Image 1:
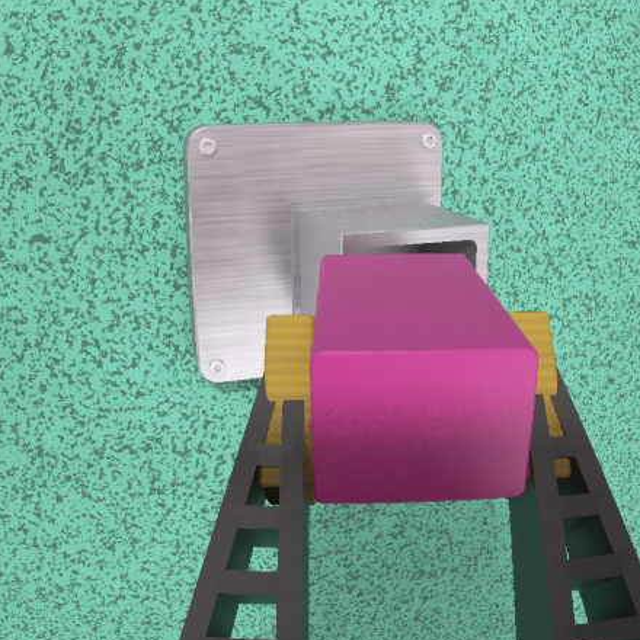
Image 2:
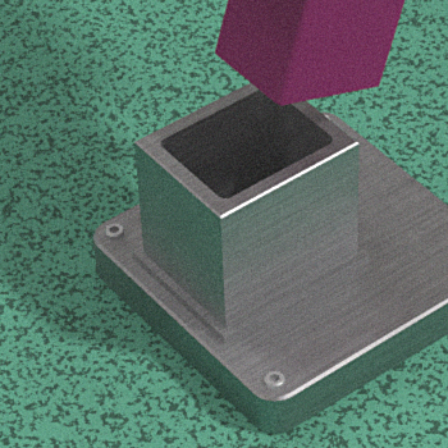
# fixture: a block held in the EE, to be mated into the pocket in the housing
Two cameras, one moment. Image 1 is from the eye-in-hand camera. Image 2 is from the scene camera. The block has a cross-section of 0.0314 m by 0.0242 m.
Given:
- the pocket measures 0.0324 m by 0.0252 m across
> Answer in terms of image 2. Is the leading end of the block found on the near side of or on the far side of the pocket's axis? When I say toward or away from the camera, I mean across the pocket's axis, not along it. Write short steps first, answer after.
Image 2: tip at (297, 69), pocket at (246, 141)
Image 1: tip at (393, 307), pocket at (417, 293)
Let g be the gap along the axis, d the offset away from image 2's camera, and s the offset to the right in image 2
s ≈ 11.9 mm
In image 2 it looks 15.8 mm out along the axis: 0.75 g + 0.66 d - 0.01 s = 15.8
In image 1 it looks 5.4 mm across the axis (down is positive): 1.0 d - 0.06 s = 5.4
Solving: g = 15.8 mm, d = 6.1 mm
Final answer: far side
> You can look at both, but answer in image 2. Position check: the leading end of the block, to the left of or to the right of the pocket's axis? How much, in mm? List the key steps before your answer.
Tip at (297, 69), pocket at (246, 141)
Gap along the axis ≈ 15.8 mm
Pushed straight in, it lands at (298, 122)
Its miss has a component of 51.6 px right
Scale that way ≈ 4.35 px/mm
Offset = 51.6 / 4.35 = 11.9 mm
Final answer: right, 11.9 mm
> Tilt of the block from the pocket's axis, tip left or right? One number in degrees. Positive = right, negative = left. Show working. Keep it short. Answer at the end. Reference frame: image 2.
Tip at (297, 69)
10 mm back along its center line: (308, 30)
If it were straight, that would be at (297, 34)
The difference has a component of 11.3 px right
At about 4.49 px/mm, that's 11.3 / 4.49 = 2.5 mm
Its back end leans asin(2.5 / 10) = 14° that way, so its tip points left
Final answer: -14
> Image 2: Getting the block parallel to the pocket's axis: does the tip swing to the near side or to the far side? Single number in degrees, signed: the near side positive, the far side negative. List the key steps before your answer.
Tip at (297, 69)
10 mm back along its center line: (308, 30)
If it were straight, that would be at (297, 34)
The difference has a component of 5.5 px to the far side
At about 2.84 px/mm, that's 5.5 / 2.84 = 1.9 mm
Its back end leans asin(1.9 / 10) = 11° that way, so its tip points to the near side
Final answer: -11
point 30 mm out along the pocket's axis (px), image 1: (477, 330)
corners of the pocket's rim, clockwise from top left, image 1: (355, 248), (477, 239), (472, 334), (355, 349)
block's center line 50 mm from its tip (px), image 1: (418, 405)
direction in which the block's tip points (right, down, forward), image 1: [-0.01, -0.21, 0.98]
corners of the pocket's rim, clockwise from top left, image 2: (156, 142), (268, 84), (336, 140), (223, 201)
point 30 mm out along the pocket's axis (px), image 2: (243, 38)
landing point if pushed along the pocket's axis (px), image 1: (367, 289)
